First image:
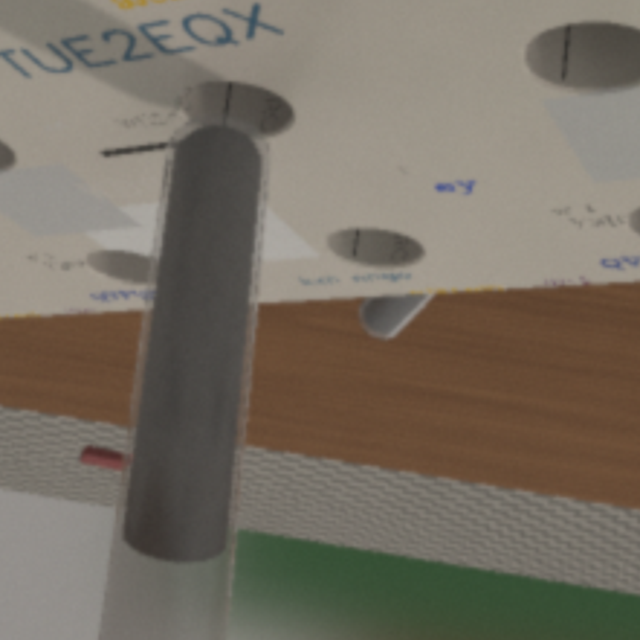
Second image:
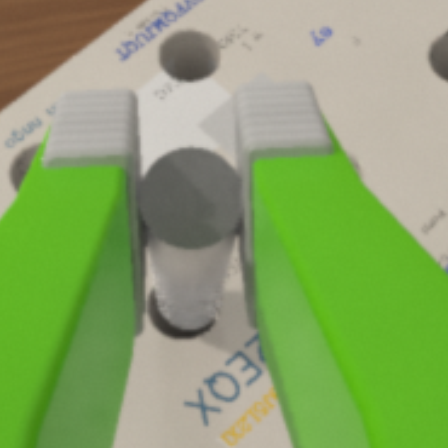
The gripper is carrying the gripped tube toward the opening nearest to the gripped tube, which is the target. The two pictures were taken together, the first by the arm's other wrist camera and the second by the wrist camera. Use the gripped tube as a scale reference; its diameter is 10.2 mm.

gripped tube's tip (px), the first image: (219, 147)
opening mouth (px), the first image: (234, 111)
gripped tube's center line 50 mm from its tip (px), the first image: (164, 620)
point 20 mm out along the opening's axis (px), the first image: (204, 301)
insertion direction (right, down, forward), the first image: [0.17, -0.96, 0.24]
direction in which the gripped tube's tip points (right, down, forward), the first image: [0.13, -0.85, 0.50]
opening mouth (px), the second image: (183, 305)
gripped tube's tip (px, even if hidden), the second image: (189, 297)
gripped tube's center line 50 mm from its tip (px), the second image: (190, 243)
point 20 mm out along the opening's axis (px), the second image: (180, 252)
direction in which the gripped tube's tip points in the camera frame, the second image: [-0.03, 0.24, 0.97]
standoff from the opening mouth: 4.4 mm
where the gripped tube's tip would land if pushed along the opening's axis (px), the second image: (190, 308)
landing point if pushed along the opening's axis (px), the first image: (225, 106)
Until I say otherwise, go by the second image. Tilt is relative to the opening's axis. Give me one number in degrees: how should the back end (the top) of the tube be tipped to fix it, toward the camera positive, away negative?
-16.1°
